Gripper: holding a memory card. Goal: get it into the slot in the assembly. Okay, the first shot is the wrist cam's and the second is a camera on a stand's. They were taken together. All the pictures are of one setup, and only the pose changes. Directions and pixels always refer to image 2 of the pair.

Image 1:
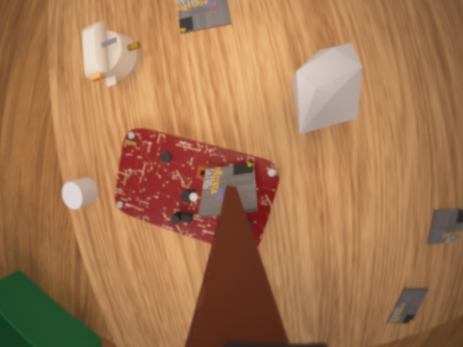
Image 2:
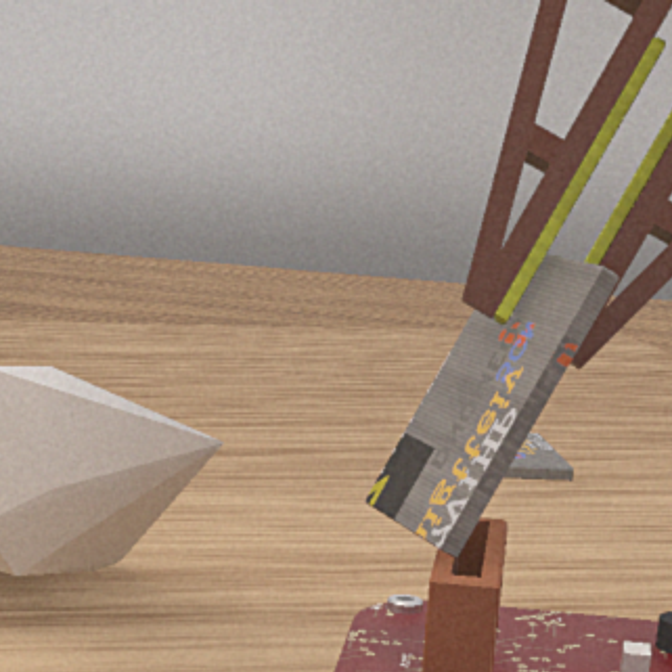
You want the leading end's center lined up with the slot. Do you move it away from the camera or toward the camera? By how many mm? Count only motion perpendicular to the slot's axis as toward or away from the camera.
toward, 2 mm
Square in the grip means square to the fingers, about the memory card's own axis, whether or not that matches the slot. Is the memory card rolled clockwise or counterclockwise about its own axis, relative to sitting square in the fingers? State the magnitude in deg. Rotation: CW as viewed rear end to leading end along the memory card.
counterclockwise, 23 deg
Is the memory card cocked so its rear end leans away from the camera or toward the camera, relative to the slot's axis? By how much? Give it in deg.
away, 13 deg
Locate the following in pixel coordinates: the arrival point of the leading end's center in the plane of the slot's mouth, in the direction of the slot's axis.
(407, 537)

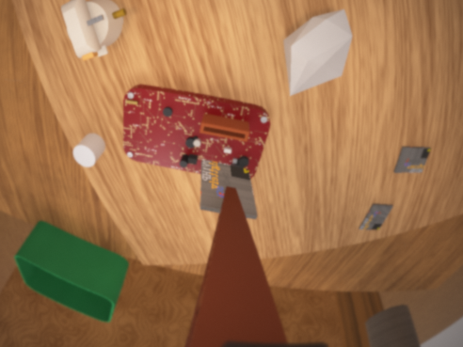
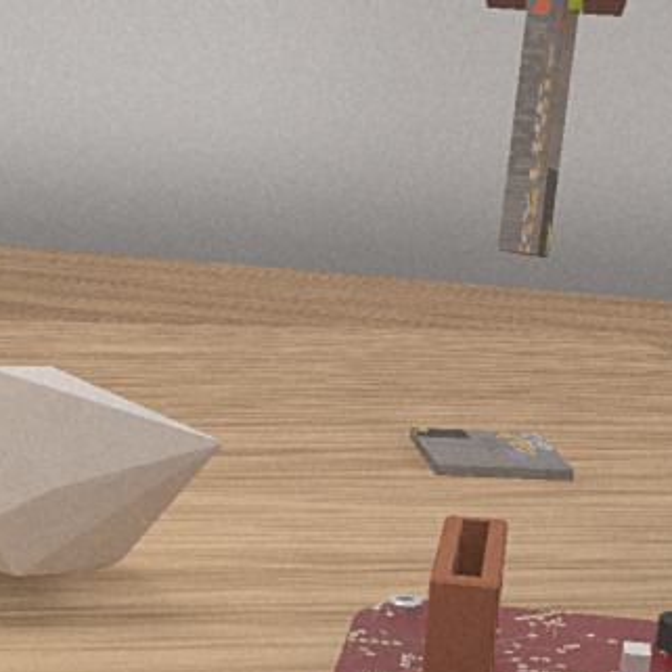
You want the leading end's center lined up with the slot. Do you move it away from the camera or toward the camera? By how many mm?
toward, 2 mm
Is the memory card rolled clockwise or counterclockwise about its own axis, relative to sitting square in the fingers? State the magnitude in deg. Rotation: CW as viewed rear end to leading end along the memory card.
clockwise, 7 deg
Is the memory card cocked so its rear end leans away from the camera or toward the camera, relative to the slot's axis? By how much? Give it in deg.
away, 6 deg
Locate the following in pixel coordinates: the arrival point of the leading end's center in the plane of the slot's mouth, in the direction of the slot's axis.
(495, 543)

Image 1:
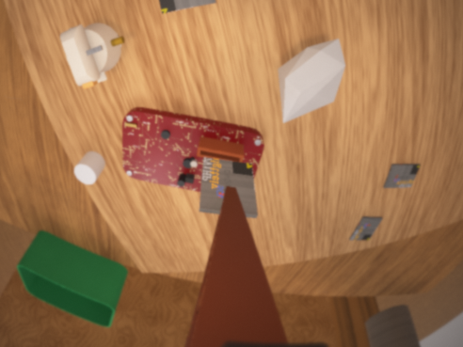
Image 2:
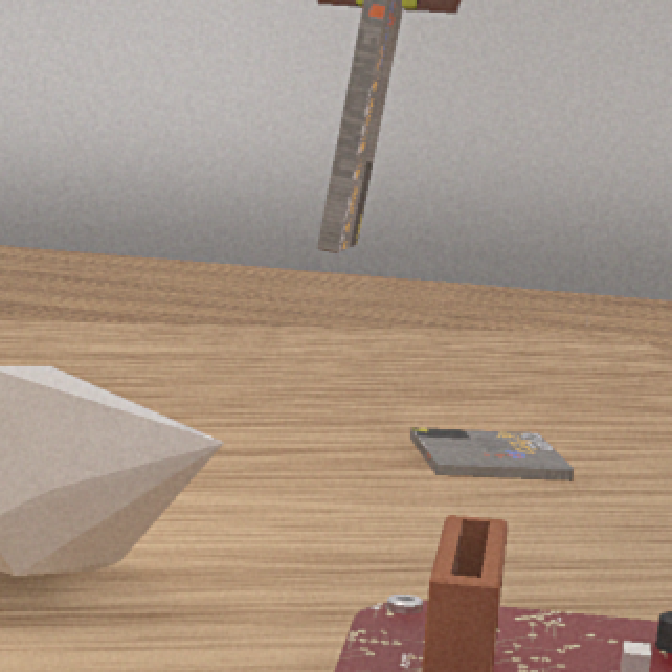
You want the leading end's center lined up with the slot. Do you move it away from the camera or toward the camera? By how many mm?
toward, 3 mm
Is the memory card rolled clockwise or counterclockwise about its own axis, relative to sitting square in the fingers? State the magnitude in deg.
0 deg
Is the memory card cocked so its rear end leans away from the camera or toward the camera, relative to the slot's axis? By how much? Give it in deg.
away, 3 deg
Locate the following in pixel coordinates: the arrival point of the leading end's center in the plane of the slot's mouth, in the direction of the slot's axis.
(318, 528)
